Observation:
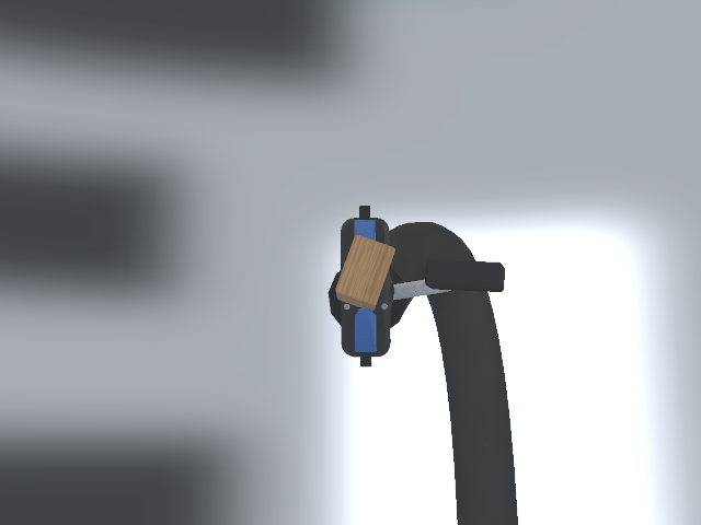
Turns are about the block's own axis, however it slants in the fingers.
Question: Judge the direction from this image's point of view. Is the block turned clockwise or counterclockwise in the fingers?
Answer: clockwise
